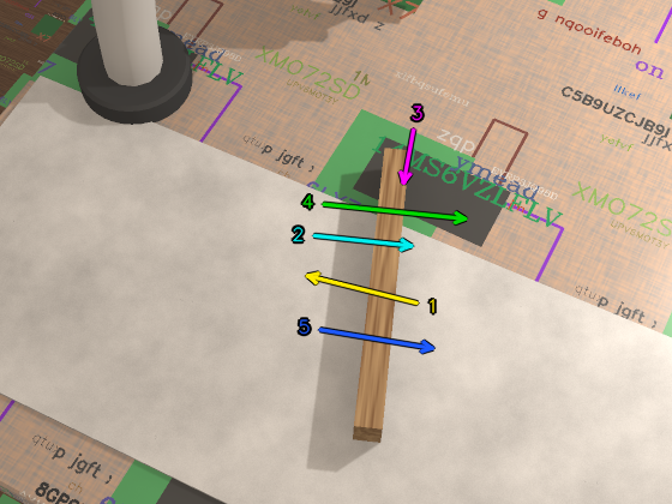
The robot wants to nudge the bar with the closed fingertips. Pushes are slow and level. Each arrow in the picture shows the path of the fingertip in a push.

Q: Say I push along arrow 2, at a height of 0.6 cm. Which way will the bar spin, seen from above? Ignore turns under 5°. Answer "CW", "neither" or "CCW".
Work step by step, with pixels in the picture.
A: The push goes from (314, 235) to (411, 245).
In the picture, it goes mostly right.
The center of mass is at (382, 287).
The push's line passes above the center of mass.
Pushing right, above the center of mass, turns it clockwise.
Answer: CW
